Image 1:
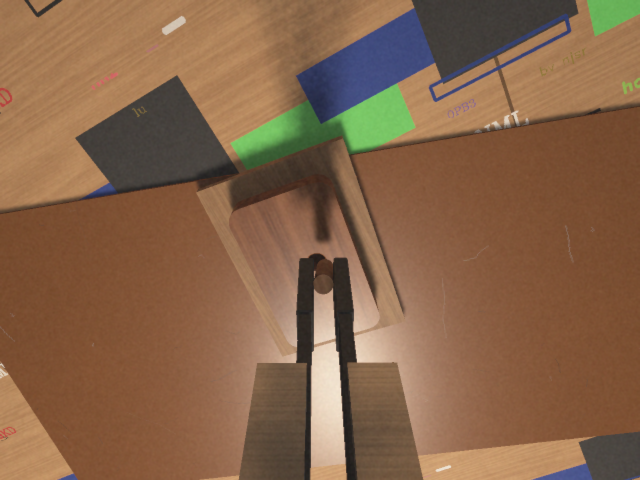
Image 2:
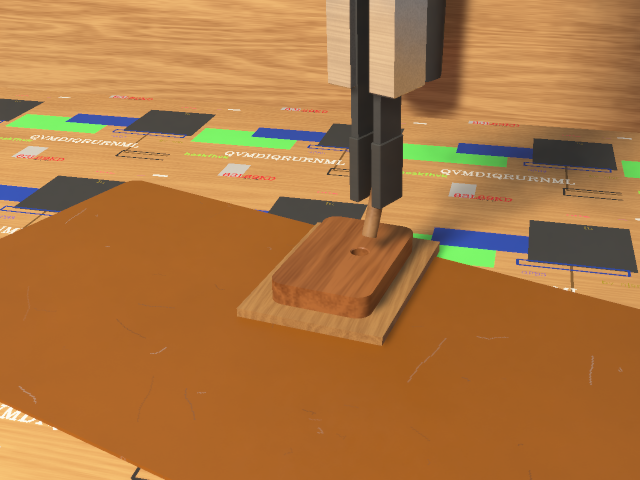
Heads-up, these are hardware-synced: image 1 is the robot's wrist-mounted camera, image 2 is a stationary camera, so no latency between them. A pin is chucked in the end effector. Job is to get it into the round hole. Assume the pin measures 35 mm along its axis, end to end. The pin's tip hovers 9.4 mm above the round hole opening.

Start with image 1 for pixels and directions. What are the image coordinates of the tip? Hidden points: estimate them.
(325,267)
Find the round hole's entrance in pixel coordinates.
(316,262)
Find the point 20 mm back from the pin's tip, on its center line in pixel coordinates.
(324,276)
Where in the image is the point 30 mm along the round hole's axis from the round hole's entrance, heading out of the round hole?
(316,296)
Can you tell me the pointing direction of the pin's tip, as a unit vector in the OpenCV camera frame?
[0.05, -0.13, 0.99]
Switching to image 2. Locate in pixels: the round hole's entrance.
(359,251)
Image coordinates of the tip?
(369,236)
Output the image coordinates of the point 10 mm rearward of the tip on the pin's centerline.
(372,217)
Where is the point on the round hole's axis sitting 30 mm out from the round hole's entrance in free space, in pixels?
(361,199)
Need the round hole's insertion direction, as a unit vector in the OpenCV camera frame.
[0.00, 0.90, 0.43]
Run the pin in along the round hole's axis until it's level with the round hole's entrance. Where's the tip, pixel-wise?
(368,252)
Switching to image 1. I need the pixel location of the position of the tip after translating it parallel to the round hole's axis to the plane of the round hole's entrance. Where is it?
(324,257)
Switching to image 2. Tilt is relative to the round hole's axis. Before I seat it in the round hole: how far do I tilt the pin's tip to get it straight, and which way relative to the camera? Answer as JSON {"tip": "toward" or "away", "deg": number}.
{"tip": "away", "deg": 17}
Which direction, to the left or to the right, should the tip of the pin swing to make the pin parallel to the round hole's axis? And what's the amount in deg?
10° right
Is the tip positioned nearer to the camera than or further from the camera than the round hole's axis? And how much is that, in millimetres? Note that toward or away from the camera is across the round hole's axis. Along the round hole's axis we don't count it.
0.5 mm nearer
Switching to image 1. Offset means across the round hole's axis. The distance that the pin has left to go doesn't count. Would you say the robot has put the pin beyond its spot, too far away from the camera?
No
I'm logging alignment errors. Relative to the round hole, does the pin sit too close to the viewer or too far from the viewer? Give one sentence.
It sits too close to the viewer.
